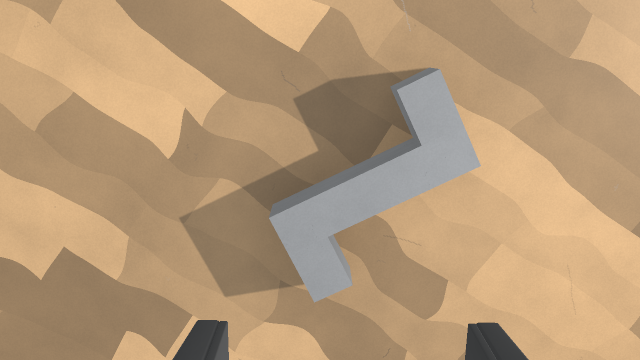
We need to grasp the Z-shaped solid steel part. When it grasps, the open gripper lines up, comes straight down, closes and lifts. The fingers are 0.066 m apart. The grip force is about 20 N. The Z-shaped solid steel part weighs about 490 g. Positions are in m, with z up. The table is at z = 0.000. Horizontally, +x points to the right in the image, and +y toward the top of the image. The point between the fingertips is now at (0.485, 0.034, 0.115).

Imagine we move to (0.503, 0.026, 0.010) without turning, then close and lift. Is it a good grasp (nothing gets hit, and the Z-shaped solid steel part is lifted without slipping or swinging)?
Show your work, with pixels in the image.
Open fingertips: (301, 244) and (438, 246)
Their height above the table: 0.010 m
Way in: a finger hits the Z-shaped solid steel part at (298, 272).
Answer: No.
